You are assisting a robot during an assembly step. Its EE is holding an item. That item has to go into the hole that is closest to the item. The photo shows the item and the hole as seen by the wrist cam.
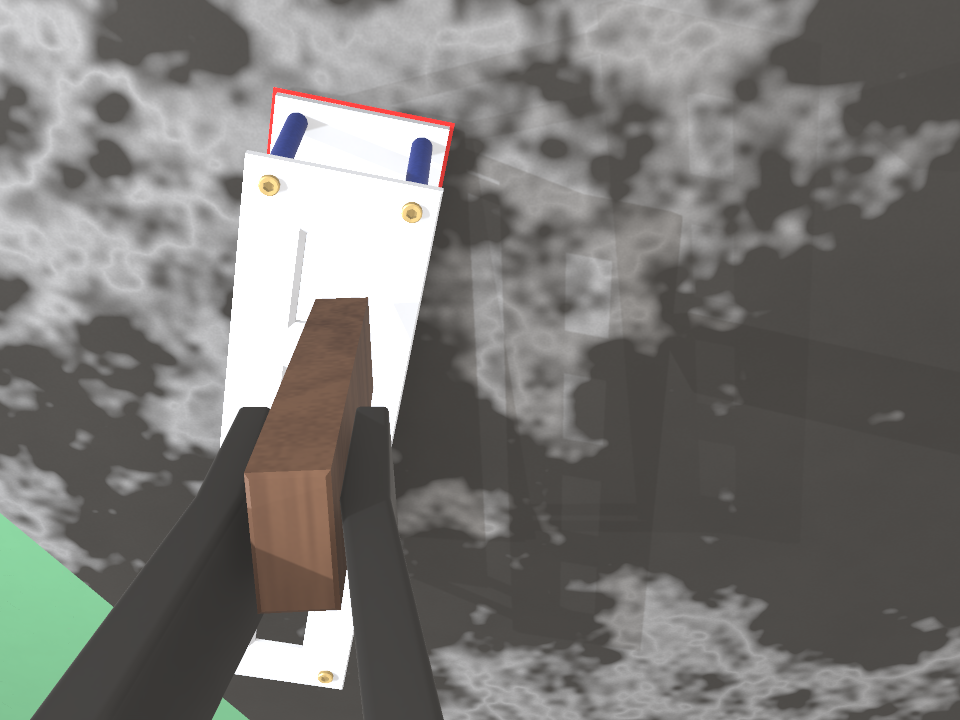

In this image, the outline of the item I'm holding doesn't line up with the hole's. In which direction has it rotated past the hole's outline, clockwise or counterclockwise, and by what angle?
Counterclockwise, 13°.
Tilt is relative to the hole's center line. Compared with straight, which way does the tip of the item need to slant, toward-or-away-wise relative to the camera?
Toward the camera
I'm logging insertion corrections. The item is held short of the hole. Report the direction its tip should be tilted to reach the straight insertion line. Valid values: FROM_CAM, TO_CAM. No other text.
TO_CAM
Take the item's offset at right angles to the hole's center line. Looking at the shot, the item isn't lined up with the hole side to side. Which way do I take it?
Left
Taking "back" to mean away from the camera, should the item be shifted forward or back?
forward
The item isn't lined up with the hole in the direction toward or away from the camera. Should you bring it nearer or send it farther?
Nearer
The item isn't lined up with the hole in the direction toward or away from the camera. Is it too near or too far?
Too far
